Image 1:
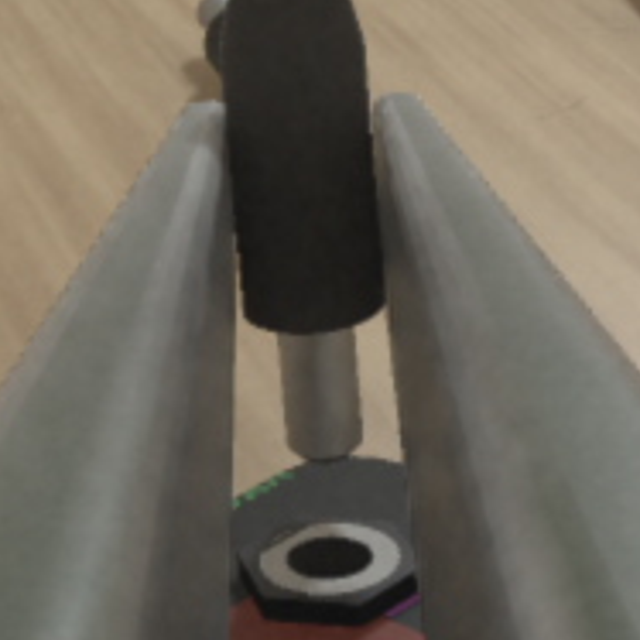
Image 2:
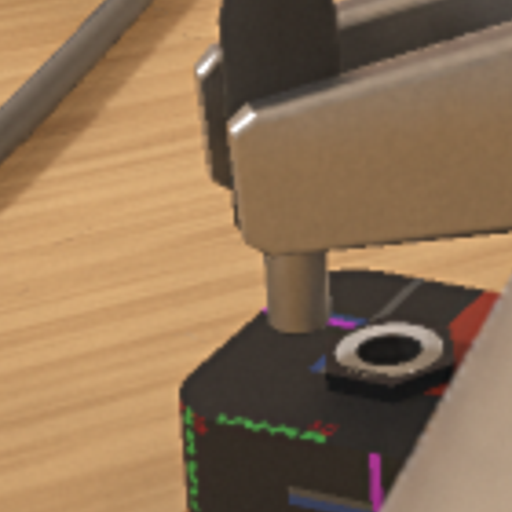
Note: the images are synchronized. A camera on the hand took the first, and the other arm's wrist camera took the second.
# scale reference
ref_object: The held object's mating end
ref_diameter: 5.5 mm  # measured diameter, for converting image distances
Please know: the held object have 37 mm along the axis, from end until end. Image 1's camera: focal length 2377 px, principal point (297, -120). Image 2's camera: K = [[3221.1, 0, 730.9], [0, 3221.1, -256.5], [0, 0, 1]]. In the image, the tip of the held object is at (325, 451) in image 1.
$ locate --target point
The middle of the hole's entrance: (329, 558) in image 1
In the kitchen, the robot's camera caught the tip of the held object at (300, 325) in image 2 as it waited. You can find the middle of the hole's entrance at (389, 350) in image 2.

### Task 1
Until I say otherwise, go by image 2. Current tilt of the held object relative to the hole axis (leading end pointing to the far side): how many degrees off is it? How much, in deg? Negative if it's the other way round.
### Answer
2

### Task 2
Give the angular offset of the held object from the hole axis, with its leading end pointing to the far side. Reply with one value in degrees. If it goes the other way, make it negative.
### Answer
2

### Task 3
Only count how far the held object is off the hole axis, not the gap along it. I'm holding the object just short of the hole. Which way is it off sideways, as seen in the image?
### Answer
Left.

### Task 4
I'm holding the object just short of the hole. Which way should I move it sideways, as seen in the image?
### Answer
Right.

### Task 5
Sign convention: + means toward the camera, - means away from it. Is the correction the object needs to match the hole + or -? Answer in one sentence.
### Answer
The correction is -.

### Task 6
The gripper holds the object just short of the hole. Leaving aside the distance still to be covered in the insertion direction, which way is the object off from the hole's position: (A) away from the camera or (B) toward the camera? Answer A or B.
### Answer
B

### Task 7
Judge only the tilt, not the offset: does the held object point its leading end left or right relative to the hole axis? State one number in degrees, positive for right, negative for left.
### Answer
0

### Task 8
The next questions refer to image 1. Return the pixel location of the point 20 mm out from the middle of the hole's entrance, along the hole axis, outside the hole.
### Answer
(316, 283)

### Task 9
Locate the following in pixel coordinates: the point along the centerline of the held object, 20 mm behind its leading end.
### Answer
(303, 184)

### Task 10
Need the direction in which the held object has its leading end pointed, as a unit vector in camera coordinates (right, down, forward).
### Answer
[0.08, 0.98, 0.20]

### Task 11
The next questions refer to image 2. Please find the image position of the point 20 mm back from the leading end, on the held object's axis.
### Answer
(285, 121)

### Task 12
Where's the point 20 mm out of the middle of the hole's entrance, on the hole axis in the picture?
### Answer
(378, 145)

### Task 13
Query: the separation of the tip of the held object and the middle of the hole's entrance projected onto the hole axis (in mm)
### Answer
4.0 mm

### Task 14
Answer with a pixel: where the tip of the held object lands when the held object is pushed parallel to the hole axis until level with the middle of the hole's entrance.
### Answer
(303, 366)

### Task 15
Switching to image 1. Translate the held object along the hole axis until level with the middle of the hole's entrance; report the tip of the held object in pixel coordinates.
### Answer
(328, 503)

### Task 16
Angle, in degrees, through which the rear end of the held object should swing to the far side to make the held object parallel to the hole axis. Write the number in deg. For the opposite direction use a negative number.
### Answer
-1
